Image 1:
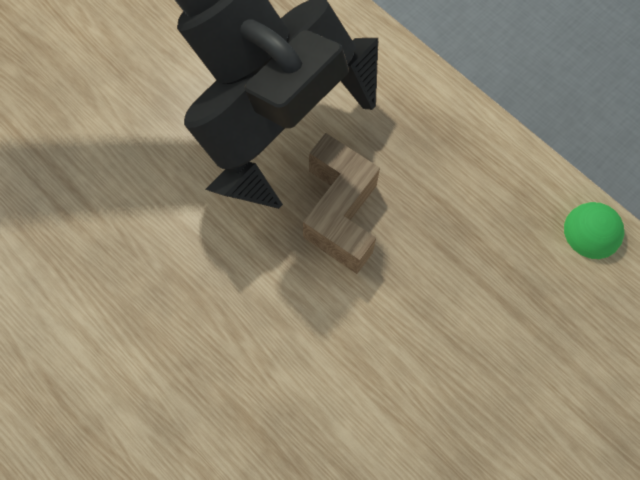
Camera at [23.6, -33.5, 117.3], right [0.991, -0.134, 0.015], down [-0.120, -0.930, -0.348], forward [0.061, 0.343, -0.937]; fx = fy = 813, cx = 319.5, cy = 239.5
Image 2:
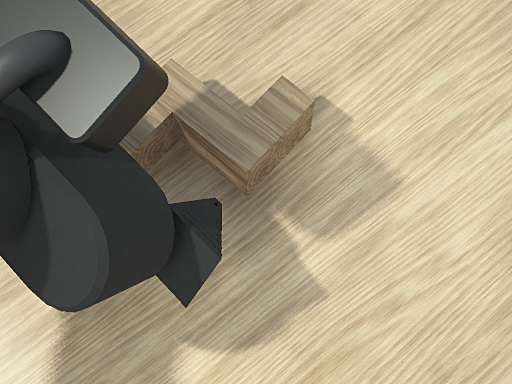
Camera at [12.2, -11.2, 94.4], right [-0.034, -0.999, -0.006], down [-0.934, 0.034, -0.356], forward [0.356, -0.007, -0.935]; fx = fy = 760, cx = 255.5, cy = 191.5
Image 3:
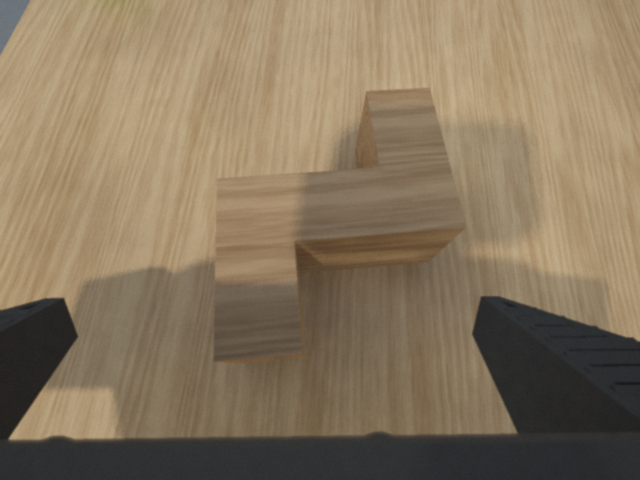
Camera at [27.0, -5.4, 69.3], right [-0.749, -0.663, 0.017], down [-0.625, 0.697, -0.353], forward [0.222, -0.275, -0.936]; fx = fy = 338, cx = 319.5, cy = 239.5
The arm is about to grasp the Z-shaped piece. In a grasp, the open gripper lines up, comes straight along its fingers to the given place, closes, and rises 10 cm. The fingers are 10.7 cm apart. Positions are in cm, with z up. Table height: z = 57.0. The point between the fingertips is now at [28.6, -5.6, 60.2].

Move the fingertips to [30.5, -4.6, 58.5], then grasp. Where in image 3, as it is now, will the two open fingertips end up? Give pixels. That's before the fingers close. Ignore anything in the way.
[43, 307] and [383, 305]

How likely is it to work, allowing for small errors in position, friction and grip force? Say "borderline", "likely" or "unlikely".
likely

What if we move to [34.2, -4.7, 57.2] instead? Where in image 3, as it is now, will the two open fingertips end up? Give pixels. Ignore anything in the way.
[14, 246] and [301, 246]

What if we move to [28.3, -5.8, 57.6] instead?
[132, 329] and [451, 327]

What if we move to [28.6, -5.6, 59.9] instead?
[77, 318] and [472, 316]

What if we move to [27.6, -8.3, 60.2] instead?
[175, 269] and [556, 268]

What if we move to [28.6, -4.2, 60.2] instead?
[22, 361] and [446, 357]

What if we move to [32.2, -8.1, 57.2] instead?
[123, 217] and [398, 217]
